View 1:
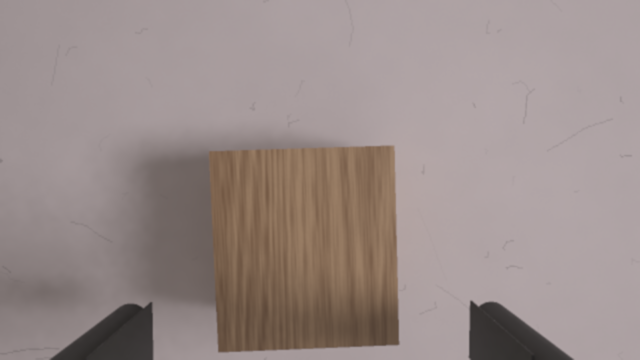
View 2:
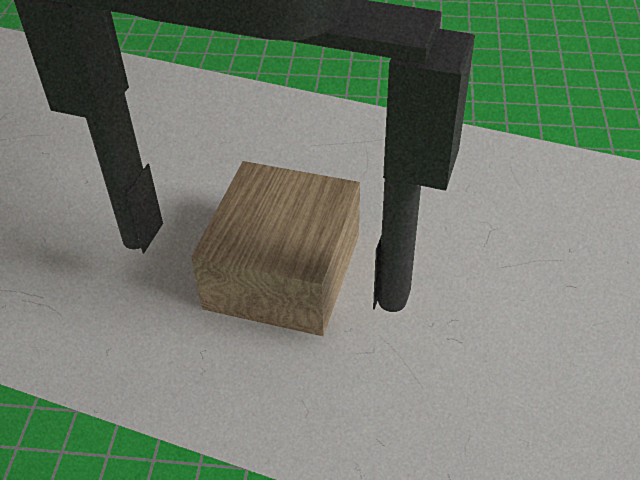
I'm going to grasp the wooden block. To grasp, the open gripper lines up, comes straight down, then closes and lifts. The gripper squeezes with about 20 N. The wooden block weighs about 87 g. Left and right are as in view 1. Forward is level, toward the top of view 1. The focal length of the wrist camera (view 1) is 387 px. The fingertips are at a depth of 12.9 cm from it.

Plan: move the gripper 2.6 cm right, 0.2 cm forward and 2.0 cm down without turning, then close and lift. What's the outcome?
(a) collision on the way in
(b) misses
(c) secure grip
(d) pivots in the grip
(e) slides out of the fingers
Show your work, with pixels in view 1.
Open fingertips: (242, 304) and (514, 302)
Their height above the table: 1.6 cm
Way in: a finger hits the wooden block at (229, 314).
Answer: a
